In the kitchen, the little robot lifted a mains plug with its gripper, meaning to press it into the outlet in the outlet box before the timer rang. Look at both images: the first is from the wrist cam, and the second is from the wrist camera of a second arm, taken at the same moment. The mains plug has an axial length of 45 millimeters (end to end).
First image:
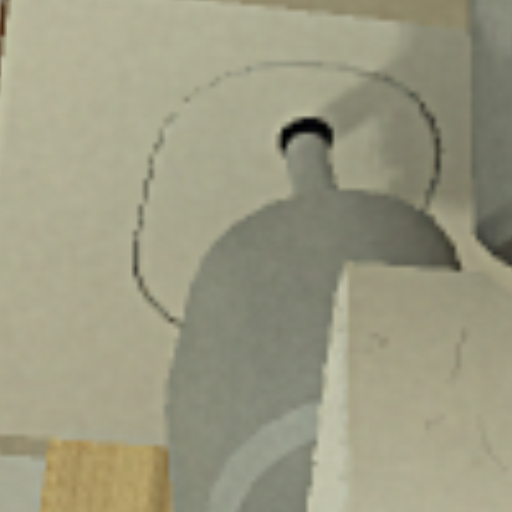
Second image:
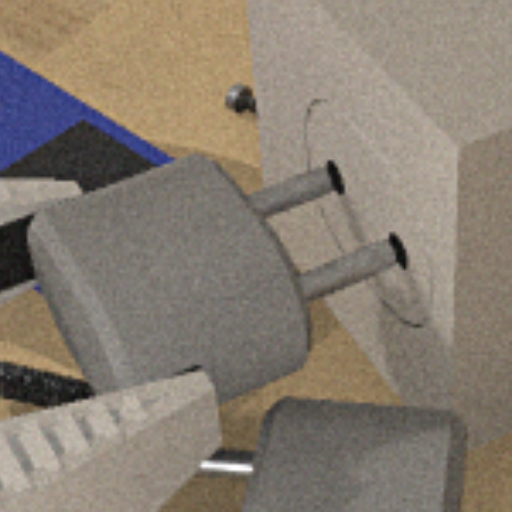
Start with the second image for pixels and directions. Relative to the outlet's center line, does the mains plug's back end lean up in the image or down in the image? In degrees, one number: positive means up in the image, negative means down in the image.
0
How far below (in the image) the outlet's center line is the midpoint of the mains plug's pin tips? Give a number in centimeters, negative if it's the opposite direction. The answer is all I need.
0.0
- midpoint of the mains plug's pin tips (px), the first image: (285, 220)
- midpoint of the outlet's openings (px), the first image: (285, 213)
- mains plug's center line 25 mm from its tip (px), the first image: (318, 390)
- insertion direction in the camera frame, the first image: [-0.01, -0.54, 0.84]
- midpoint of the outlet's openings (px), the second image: (365, 213)
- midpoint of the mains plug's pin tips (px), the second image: (358, 214)
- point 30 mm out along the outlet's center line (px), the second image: (183, 286)
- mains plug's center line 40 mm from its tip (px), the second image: (111, 314)
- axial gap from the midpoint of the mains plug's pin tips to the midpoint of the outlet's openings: 0.1 cm
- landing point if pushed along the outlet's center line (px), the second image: (365, 211)
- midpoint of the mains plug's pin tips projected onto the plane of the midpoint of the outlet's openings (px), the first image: (283, 213)
